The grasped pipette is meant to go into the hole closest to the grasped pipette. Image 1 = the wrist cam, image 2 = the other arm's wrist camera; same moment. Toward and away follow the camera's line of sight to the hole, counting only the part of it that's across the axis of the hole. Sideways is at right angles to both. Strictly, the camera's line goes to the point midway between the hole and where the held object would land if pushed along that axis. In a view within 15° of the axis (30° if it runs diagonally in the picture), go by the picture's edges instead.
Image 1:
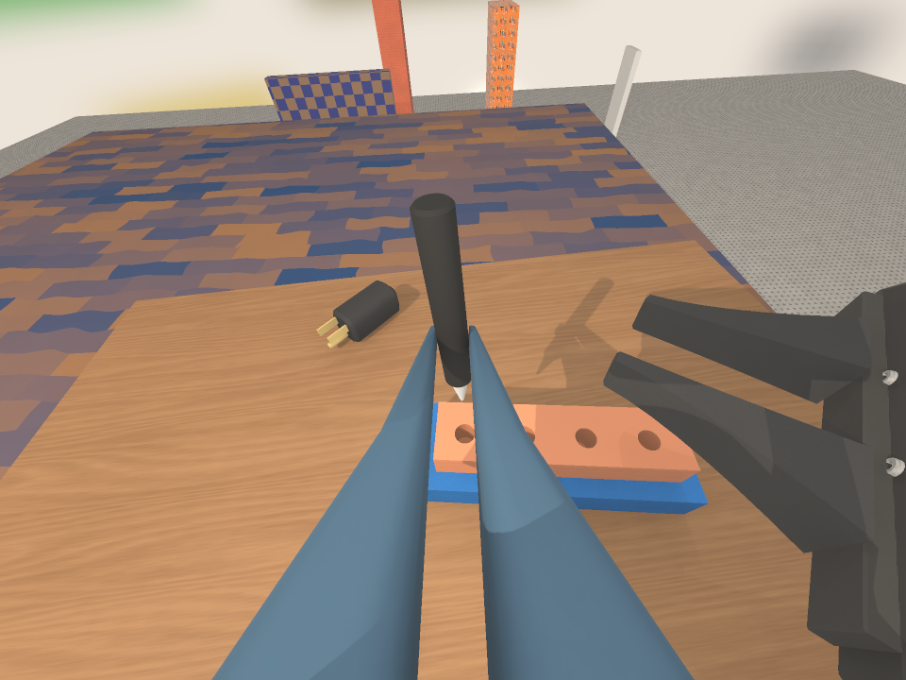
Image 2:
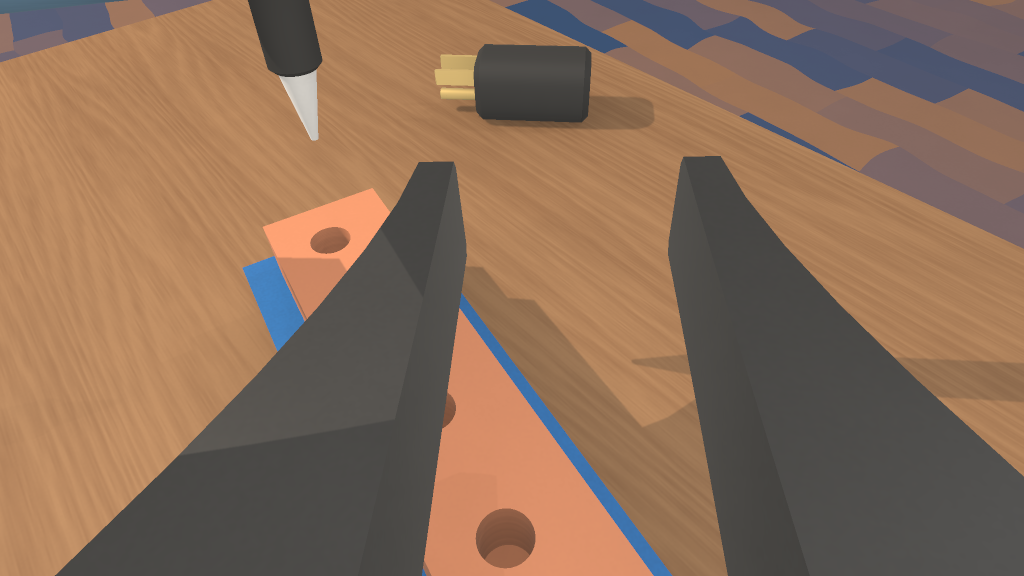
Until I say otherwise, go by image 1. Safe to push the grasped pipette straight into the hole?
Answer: No. Swing the grasped pipette's top 3° to the right and 3° toward the viewer, pivoting on its leading end. Move the grasped pipette 3.5 mm toward the viewer. Then guide it straight in.
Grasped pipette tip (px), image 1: (462, 399)
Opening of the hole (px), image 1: (464, 433)
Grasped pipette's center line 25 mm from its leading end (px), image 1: (456, 363)
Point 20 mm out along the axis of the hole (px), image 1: (463, 414)
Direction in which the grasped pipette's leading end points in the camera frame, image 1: [0.10, 0.67, 0.74]
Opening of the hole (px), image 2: (330, 240)
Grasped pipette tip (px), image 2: (314, 138)
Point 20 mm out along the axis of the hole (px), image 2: (309, 174)
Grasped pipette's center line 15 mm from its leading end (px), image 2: (297, 73)
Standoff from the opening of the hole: 27.9 mm
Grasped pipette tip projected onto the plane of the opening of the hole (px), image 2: (342, 233)
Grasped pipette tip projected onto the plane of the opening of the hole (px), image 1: (463, 426)
